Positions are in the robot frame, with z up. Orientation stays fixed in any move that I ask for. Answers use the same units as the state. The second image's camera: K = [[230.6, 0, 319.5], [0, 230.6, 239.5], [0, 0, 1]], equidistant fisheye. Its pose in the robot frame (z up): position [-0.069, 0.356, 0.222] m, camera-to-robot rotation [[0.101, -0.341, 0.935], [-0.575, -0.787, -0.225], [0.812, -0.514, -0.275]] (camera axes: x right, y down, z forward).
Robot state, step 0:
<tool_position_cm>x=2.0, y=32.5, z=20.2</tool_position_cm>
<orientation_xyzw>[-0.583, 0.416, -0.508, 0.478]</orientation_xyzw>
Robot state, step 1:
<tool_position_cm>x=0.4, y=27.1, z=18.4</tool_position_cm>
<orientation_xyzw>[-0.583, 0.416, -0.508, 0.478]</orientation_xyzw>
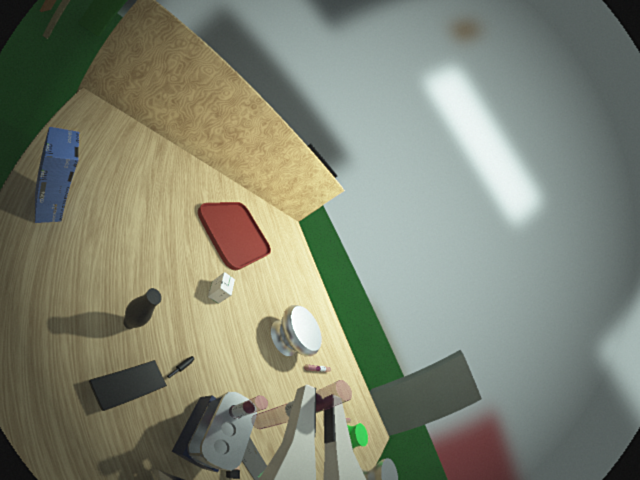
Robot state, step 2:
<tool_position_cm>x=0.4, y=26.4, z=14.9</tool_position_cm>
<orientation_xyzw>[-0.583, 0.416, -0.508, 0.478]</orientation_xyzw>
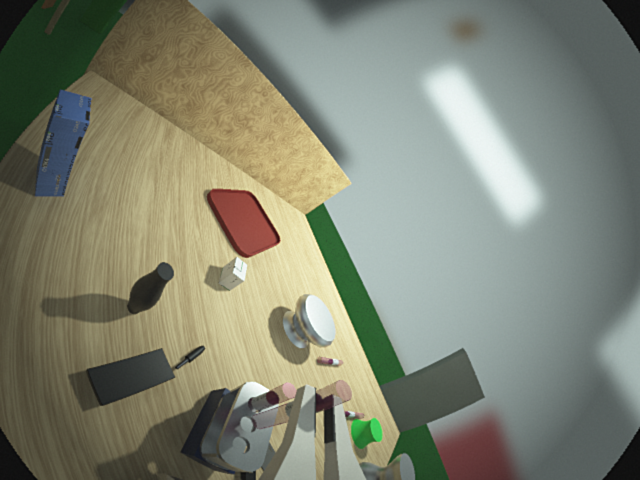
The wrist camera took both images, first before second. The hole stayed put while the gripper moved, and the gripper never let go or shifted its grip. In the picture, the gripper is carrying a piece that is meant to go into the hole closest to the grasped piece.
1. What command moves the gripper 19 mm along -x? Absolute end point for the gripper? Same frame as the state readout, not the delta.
x=-1.5, y=26.4, z=14.9
